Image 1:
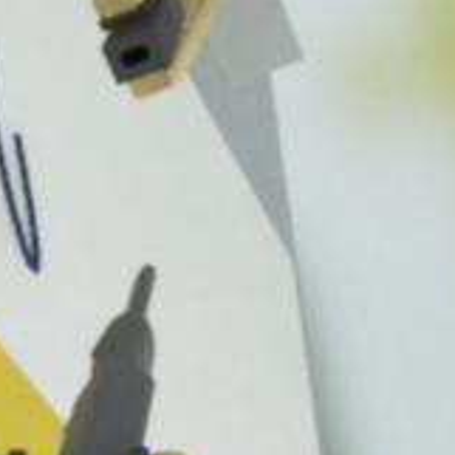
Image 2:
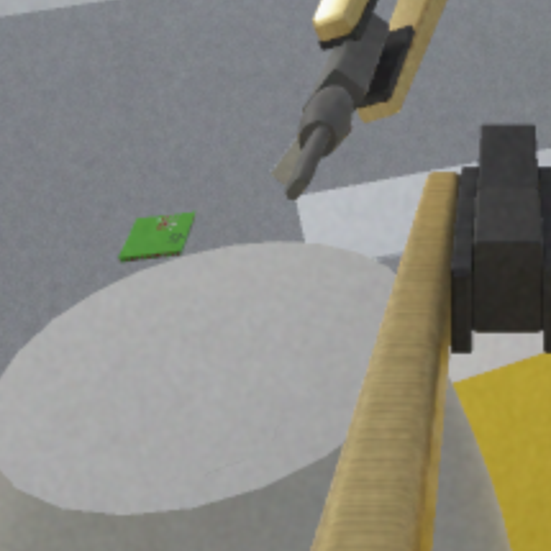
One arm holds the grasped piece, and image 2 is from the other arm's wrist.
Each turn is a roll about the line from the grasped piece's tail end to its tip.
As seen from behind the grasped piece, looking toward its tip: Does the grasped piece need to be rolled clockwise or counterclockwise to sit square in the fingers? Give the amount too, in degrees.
Counterclockwise, 30°
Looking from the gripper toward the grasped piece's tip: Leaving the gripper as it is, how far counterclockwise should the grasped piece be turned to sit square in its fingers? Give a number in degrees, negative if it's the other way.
30
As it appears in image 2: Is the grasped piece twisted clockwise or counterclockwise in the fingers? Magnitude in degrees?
Counterclockwise, 30°
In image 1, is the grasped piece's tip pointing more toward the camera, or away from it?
Away
